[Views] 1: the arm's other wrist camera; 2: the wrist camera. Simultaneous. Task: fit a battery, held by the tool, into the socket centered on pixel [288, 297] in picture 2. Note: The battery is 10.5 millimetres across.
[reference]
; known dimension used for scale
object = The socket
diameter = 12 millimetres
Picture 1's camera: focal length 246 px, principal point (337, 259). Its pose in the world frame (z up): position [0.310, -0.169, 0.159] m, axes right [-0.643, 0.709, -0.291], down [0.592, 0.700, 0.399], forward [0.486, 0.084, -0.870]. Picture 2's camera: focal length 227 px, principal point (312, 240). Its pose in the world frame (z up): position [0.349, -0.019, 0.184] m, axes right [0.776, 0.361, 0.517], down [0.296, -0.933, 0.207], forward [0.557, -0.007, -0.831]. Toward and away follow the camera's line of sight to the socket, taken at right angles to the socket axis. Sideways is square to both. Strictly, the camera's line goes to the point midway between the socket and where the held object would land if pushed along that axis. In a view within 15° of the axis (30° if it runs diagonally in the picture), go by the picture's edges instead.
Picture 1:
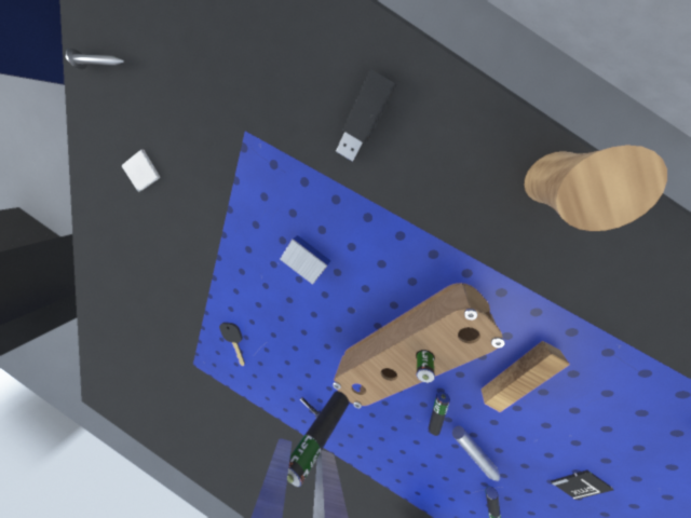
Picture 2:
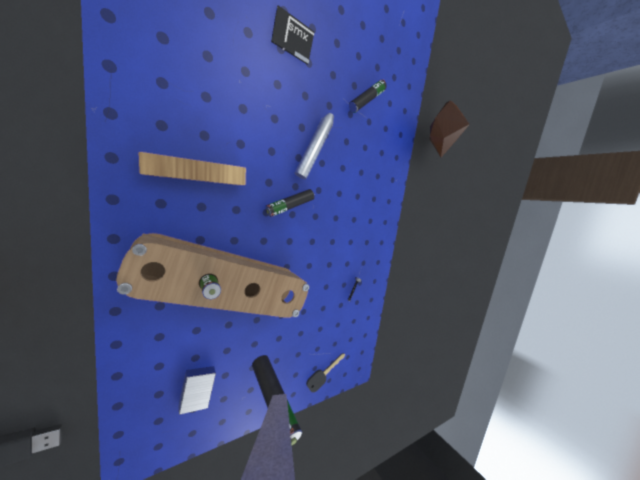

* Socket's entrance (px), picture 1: (358, 389)
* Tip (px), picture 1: (341, 398)
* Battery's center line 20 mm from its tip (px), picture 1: (322, 428)
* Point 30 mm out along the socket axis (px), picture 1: (349, 427)
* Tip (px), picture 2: (260, 361)
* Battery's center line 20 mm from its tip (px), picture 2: (272, 391)
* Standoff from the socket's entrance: 39 mm
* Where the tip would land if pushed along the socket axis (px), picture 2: (243, 327)
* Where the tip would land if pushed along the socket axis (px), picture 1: (356, 349)
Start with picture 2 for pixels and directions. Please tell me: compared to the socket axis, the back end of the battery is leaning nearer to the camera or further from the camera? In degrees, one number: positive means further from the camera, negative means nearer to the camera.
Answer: 13
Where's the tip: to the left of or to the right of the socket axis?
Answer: Left
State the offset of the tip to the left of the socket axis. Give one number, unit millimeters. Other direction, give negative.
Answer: 40
